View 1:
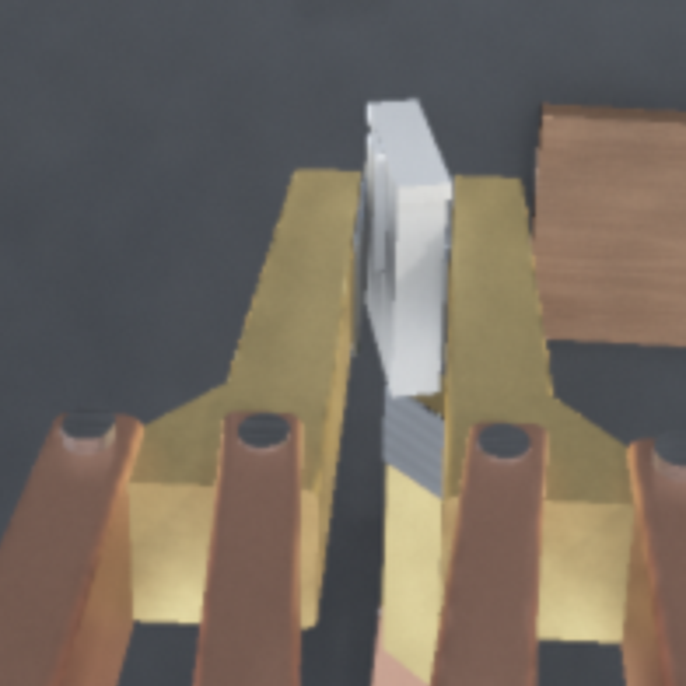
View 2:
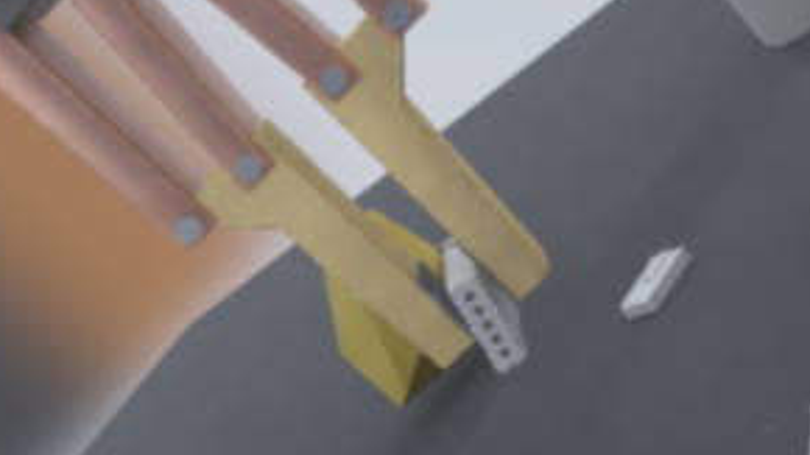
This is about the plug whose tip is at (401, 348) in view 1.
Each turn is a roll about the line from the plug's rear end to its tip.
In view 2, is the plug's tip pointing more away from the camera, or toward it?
Toward
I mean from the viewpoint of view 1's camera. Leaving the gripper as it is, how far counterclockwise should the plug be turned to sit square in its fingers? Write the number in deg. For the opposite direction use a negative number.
-13.2
